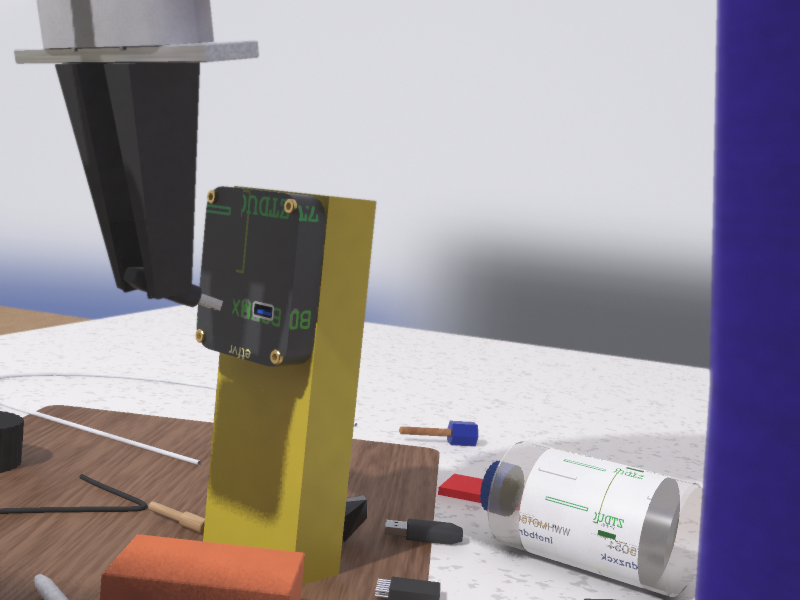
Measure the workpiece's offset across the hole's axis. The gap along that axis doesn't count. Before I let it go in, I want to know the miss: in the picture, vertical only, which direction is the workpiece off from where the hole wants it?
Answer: Up

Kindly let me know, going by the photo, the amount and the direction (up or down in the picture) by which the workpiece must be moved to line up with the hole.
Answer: Down, 3.4 mm

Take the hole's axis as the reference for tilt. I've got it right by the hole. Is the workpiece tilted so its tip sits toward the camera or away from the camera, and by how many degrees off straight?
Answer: Tip toward the camera, 2.3°

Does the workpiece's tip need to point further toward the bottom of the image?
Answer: No
